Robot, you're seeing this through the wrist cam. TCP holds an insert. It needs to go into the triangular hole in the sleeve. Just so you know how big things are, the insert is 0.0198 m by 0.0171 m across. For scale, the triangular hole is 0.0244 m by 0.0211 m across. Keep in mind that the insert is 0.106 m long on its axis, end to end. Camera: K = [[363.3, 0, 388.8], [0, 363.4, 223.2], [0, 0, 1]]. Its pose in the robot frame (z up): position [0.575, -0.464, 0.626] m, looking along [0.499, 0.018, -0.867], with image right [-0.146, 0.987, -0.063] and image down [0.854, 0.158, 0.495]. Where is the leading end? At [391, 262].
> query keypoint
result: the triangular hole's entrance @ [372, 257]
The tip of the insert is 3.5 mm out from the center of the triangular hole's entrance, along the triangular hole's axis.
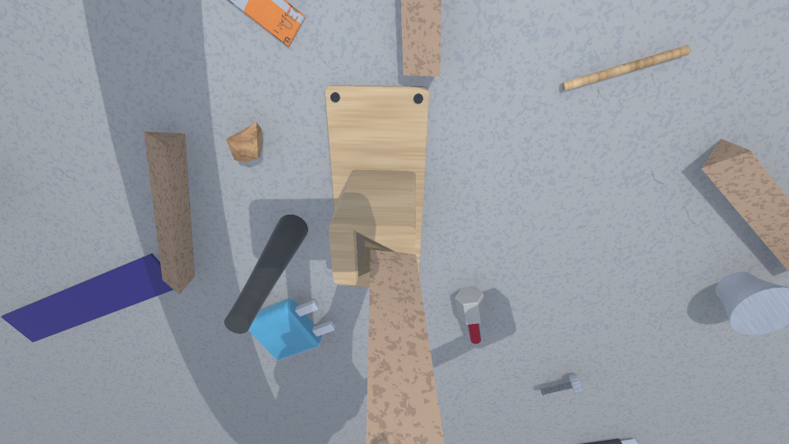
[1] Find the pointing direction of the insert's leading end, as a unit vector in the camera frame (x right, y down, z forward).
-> [-0.03, -0.54, 0.84]
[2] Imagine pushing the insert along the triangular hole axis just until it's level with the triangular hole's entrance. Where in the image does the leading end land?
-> [391, 257]
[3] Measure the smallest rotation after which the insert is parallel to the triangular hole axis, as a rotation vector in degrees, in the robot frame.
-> [6, -2, 0]
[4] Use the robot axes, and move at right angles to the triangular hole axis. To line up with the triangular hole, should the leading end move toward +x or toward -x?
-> +x
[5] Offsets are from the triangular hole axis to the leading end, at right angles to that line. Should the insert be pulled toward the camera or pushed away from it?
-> pushed
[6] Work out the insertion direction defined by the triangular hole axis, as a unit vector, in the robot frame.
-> [0.00, 0.00, -1.00]
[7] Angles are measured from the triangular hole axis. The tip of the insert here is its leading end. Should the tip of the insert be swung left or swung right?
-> It should be swung right.
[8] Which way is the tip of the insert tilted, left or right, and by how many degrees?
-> Left, 5.7 degrees
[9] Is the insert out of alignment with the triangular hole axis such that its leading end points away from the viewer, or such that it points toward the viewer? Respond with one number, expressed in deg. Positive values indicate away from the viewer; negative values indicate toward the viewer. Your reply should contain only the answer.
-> -2.2
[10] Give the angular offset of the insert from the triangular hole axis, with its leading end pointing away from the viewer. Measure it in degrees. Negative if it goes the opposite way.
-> -2.2
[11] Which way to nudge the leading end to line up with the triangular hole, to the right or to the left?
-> Left
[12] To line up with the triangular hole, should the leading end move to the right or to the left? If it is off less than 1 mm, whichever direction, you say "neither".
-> Left
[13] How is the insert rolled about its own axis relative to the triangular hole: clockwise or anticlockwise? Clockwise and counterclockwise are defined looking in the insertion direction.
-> Anticlockwise
